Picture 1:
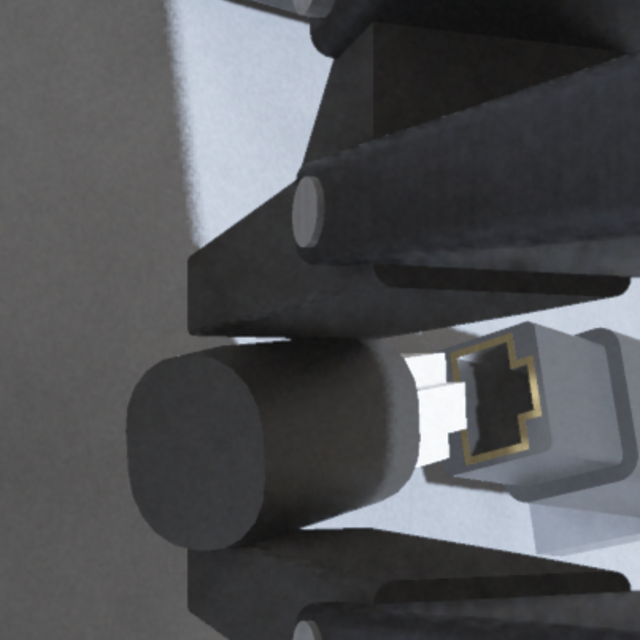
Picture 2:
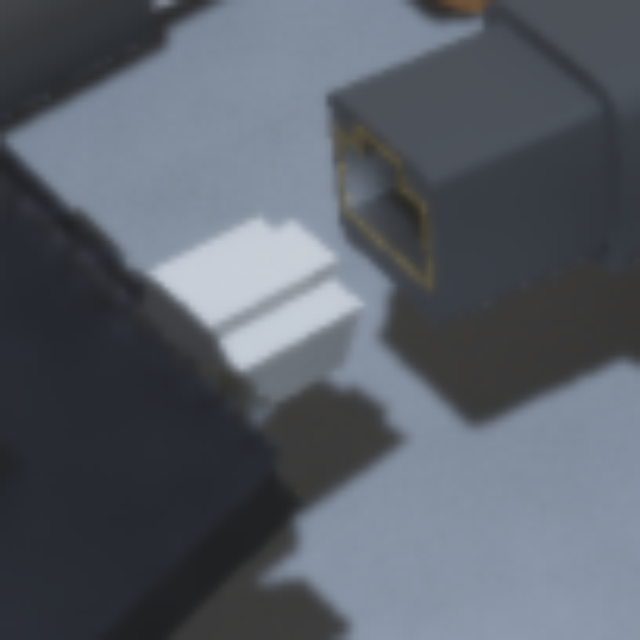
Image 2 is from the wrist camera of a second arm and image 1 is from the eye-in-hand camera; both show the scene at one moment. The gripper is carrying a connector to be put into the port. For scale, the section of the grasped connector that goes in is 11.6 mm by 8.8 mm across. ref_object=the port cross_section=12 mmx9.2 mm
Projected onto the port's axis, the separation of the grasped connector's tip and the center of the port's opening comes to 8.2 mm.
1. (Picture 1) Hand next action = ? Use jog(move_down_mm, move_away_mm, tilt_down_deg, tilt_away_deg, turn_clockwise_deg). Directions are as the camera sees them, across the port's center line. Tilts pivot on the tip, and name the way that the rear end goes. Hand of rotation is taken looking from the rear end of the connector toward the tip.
jog(-2.3, -3.1, -10, 14, -14)
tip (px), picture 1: (420, 405)
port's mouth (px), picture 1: (488, 399)
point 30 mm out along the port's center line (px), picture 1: (316, 360)
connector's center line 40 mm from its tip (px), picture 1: (217, 448)
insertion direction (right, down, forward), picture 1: [0.67, 0.11, 0.73]
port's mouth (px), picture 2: (384, 208)
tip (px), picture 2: (304, 289)
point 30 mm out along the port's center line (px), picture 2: (45, 354)
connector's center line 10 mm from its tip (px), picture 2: (212, 339)
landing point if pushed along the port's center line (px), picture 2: (393, 251)
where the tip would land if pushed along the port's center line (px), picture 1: (462, 414)

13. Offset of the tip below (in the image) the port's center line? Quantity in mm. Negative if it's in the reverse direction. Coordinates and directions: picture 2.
3.4

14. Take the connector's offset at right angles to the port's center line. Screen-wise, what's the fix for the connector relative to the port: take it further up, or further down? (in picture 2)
Take it further up on the screen.

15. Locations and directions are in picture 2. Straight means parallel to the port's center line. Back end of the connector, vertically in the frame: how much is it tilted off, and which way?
3.6°, down

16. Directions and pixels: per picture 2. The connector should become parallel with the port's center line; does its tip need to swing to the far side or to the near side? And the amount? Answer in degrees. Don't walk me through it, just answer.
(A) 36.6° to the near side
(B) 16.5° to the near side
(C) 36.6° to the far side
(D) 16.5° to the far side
B

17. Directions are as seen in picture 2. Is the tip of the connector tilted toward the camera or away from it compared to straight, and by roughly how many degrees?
Away from the camera, 16.5°
